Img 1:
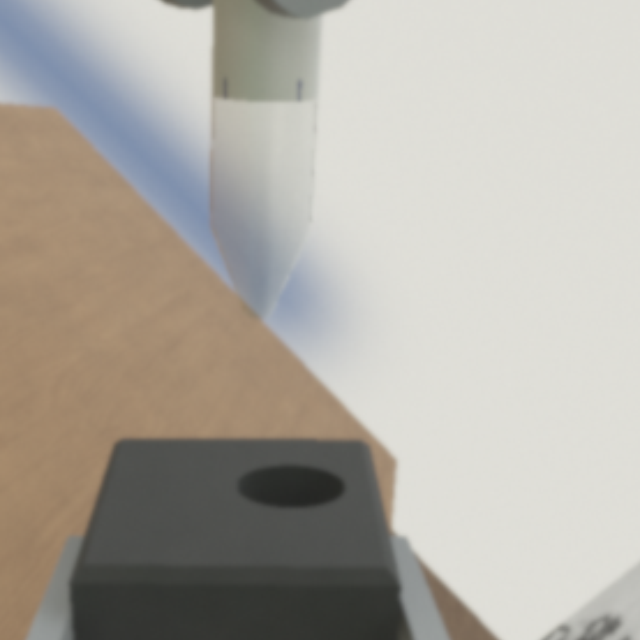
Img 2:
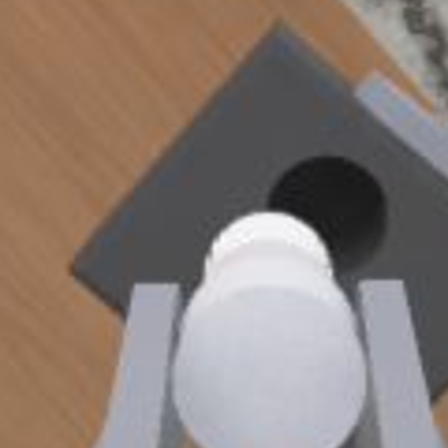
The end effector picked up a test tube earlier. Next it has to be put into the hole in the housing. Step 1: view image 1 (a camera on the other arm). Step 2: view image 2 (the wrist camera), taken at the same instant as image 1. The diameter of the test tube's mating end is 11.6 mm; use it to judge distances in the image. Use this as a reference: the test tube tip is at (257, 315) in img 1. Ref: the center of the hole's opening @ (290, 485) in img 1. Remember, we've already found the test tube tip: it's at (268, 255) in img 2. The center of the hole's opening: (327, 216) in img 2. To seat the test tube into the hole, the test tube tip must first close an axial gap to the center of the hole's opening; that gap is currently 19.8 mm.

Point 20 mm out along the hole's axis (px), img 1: (293, 322)
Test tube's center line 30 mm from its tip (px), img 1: (267, 38)
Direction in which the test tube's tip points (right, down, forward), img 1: [-0.02, 0.91, 0.42]
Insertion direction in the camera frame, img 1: [0.01, 0.92, 0.40]
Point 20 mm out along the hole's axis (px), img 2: (326, 251)
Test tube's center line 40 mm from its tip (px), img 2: (269, 349)
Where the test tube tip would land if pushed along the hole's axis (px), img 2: (273, 220)
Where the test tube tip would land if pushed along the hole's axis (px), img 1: (256, 472)

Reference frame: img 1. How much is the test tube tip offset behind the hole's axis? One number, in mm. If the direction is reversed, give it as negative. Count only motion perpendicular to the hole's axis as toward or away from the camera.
3.9

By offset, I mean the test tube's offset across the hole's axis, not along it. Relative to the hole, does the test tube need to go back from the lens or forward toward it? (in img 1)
Forward toward the lens, 3.9 mm.

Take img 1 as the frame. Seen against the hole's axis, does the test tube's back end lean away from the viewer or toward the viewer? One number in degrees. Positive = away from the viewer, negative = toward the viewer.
-1

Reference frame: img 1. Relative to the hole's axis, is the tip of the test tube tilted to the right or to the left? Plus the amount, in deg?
Left, 2 degrees

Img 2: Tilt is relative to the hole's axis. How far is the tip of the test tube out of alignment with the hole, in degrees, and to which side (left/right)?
2 degrees, left

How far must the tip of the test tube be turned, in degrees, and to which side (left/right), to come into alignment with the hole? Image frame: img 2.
2 degrees, right
